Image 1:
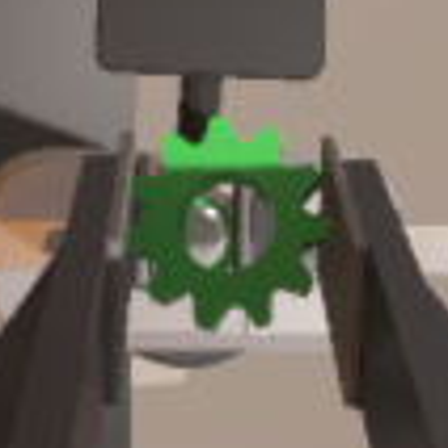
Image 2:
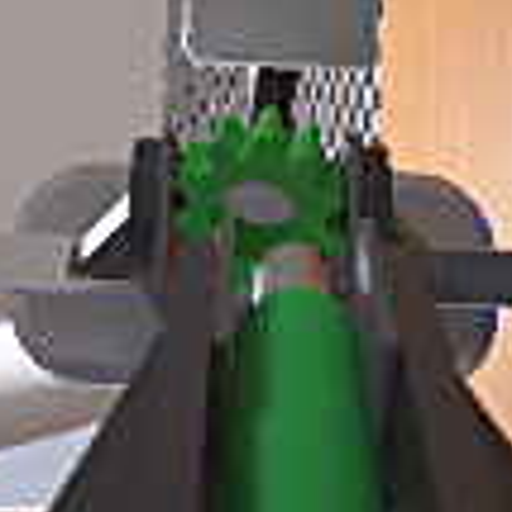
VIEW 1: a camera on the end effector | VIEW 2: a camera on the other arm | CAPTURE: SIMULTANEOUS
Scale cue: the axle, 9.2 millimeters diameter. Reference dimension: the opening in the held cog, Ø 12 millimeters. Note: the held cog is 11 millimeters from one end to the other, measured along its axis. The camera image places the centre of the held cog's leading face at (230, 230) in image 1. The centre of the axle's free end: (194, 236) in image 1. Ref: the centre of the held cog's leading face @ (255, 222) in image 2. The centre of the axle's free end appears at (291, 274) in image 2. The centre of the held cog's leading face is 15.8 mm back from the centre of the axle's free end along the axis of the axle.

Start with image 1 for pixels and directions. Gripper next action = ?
Swing the held cog's tail end 6° to the right and 4° toward the bottom of the picture, pivoting on its leading end. Move the held cog 4.5 mm to the left. Then push it straight on.
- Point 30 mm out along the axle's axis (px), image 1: (197, 224)
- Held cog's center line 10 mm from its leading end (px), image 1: (226, 220)
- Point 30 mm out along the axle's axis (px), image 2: (286, 186)
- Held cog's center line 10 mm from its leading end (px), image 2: (262, 191)
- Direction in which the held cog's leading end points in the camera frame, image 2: [-0.12, 0.23, -0.96]
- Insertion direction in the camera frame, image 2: [-0.02, 0.18, -0.98]
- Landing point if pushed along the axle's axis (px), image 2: (255, 272)
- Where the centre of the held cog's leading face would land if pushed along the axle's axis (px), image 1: (226, 236)
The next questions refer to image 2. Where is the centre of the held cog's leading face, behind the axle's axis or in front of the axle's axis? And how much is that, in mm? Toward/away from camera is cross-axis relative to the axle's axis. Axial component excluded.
In front, 0.4 mm
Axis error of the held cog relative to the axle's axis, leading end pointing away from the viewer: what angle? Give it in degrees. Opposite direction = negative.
3
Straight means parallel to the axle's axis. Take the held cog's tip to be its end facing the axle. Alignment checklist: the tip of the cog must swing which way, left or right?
right
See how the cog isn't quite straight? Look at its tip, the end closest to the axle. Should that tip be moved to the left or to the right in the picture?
Right
